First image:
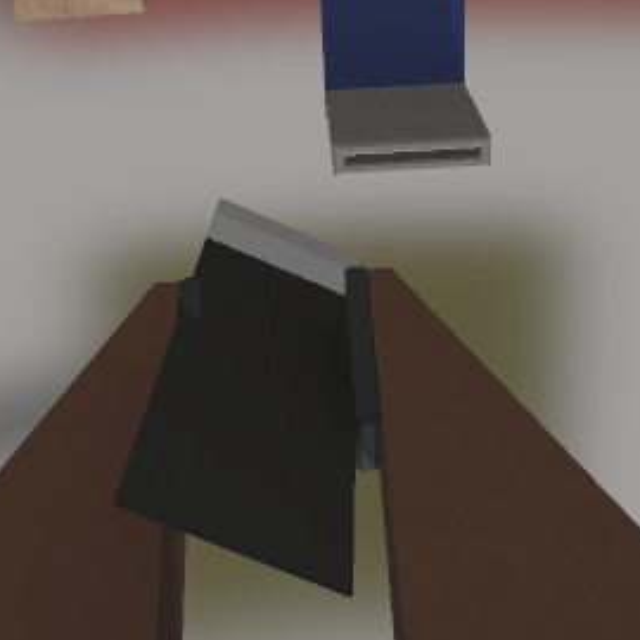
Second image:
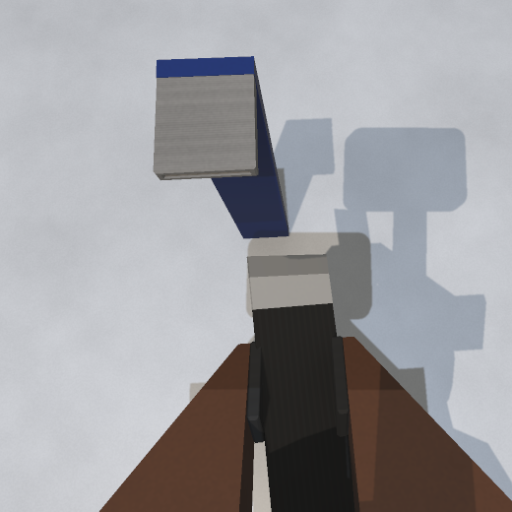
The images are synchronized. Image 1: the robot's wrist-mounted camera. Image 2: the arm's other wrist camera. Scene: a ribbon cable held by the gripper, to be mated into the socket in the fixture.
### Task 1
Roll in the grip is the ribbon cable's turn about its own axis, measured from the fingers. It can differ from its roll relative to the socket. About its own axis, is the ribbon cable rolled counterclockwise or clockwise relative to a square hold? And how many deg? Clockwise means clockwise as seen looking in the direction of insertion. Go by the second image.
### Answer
27 deg clockwise
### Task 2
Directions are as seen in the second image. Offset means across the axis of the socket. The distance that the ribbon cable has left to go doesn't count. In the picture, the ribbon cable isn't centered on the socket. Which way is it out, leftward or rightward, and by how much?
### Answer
Rightward, 15.8 mm
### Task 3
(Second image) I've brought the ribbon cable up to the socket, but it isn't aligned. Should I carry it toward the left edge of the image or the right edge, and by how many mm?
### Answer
The left edge, 15.8 mm
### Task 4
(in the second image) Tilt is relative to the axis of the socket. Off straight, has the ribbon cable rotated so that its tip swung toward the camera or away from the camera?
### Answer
Toward the camera
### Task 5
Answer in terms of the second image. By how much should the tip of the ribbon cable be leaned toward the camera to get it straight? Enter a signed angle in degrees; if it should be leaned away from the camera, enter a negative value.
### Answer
-2°
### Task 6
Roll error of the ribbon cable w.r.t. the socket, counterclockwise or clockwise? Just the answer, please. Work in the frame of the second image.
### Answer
clockwise
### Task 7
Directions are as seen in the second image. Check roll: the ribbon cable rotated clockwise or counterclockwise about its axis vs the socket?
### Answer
clockwise
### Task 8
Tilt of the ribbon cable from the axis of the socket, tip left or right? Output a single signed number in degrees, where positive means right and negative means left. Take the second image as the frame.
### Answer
-4
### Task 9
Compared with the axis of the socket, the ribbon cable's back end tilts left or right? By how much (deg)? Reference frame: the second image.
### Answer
4 deg right
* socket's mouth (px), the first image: (412, 156)
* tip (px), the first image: (288, 229)
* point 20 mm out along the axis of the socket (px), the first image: (433, 226)
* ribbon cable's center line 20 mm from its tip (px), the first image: (273, 320)
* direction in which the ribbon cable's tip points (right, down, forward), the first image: [0.01, -0.25, 0.97]
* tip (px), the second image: (288, 255)
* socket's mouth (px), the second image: (207, 174)
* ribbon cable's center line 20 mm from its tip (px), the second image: (300, 359)
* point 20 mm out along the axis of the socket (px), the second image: (206, 270)
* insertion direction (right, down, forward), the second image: [-0.07, -0.96, 0.28]
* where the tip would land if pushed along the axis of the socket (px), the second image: (284, 170)
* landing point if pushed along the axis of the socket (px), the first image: (288, 165)
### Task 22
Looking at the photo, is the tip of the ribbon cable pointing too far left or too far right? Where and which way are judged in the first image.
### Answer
It's pointing too far right.
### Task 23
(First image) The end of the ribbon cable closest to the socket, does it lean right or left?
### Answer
It leans right.
